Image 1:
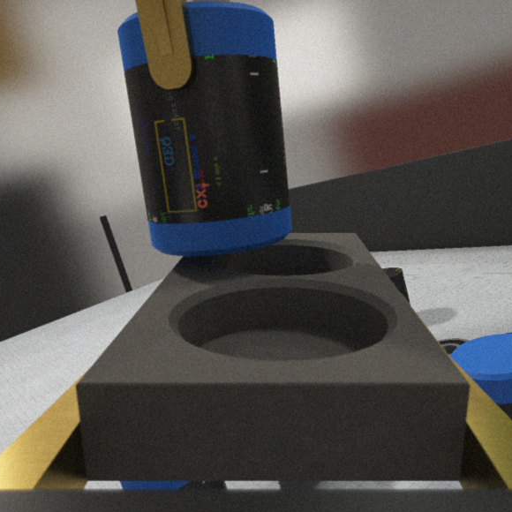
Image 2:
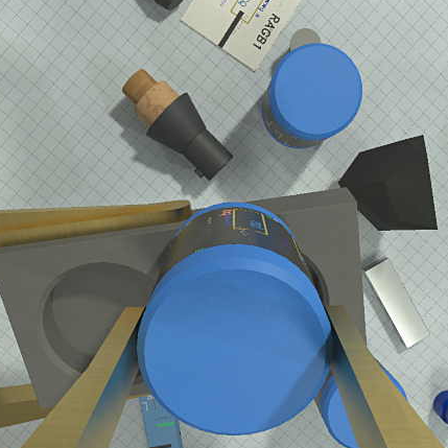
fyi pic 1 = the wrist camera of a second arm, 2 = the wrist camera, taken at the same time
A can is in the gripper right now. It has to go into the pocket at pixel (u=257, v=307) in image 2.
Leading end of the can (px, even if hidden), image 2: (234, 266)
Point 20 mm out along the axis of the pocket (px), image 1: (282, 197)
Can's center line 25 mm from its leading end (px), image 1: (214, 165)
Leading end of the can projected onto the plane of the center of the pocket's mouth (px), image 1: (224, 258)
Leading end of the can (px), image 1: (223, 240)
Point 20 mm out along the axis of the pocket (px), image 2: (260, 334)
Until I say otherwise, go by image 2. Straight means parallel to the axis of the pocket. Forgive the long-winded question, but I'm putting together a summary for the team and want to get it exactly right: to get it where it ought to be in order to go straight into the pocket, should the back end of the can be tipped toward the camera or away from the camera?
Away
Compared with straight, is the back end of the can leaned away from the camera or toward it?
Toward the camera
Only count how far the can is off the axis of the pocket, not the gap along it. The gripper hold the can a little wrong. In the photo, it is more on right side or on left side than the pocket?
Left side
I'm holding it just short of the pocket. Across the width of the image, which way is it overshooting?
To the left.
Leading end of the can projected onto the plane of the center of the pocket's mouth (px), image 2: (234, 260)
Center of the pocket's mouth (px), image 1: (282, 254)
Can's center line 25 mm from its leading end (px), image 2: (234, 291)
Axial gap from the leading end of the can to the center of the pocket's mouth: 6.2 mm
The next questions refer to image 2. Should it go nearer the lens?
No
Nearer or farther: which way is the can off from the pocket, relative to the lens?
Nearer
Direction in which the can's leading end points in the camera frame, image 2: [-0.04, -0.31, 0.95]
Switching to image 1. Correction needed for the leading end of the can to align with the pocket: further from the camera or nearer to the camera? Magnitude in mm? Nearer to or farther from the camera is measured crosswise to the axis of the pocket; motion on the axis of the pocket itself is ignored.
Further, 4.6 mm
